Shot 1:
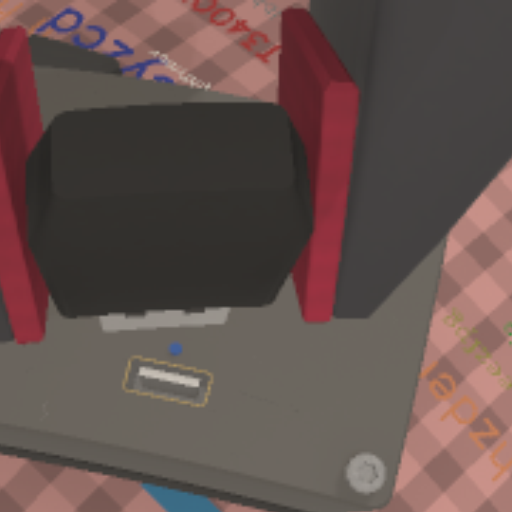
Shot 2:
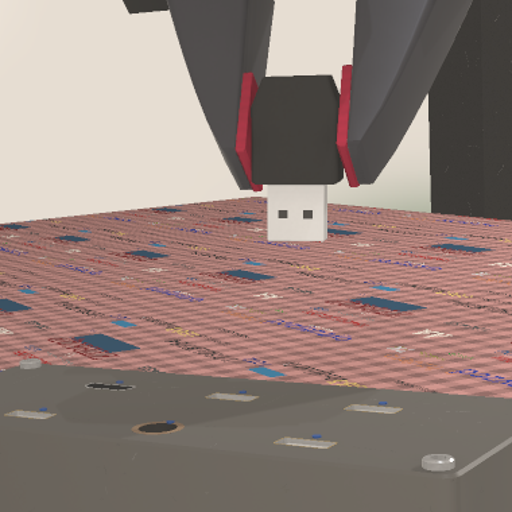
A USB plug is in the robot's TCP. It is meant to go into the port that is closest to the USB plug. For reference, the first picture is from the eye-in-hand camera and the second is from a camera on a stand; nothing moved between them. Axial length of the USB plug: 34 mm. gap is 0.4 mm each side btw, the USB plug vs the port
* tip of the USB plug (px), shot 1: (162, 306)
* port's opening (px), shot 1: (167, 381)
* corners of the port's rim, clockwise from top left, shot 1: (132, 357), (211, 374), (203, 405), (124, 388)
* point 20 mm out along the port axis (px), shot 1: (163, 351)
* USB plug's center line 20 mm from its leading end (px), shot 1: (166, 232)
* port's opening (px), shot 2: (305, 443)
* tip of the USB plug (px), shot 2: (297, 239)
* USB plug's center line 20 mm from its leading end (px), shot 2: (297, 144)
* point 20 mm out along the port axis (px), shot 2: (301, 353)
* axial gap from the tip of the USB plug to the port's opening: 45 mm
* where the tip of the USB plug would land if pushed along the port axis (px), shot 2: (306, 444)
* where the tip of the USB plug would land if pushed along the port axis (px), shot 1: (171, 389)
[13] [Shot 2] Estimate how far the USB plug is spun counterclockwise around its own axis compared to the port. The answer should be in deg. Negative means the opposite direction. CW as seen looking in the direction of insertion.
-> 17
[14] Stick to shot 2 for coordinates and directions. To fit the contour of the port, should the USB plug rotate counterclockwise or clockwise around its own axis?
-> clockwise
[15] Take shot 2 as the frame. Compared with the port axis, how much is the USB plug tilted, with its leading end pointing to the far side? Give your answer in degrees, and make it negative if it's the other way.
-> 1
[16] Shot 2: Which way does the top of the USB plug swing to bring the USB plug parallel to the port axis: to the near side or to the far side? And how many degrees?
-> 1 deg to the far side
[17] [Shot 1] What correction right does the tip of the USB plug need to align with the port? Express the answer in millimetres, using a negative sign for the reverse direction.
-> -1
